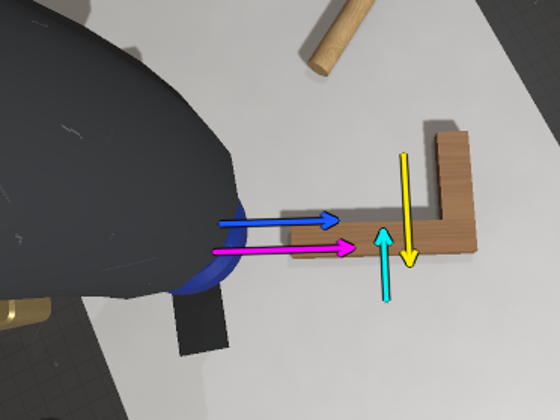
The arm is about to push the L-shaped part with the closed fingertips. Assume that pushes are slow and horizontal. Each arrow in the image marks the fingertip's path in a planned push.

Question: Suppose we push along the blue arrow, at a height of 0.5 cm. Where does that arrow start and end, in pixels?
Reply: From (220, 224) to (335, 220)

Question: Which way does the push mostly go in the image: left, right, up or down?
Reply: right

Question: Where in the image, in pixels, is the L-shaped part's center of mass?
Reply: (407, 218)

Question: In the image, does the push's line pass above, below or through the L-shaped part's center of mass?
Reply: Through it

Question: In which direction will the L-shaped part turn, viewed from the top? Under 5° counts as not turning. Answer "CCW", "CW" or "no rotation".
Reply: no rotation
